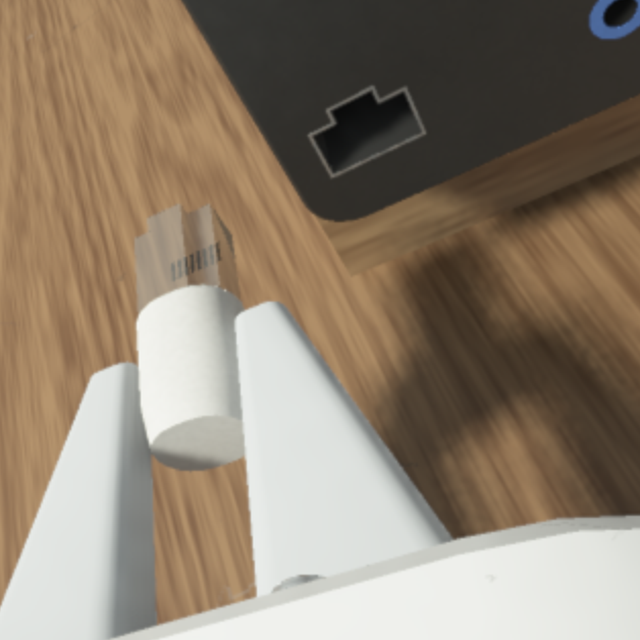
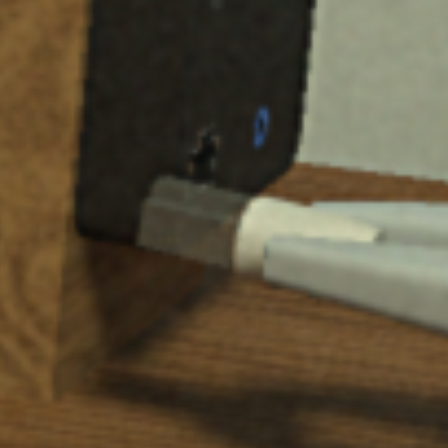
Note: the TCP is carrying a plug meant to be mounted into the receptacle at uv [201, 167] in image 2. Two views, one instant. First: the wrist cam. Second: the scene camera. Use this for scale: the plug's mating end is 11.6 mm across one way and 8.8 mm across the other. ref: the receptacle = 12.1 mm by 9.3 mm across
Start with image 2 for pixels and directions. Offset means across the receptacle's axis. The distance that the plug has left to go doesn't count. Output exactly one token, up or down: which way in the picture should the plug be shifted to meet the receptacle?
up
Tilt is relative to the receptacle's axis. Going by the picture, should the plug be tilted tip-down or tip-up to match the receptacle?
tip-down
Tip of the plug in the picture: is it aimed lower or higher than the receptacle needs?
higher
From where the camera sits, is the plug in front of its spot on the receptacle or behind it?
in front
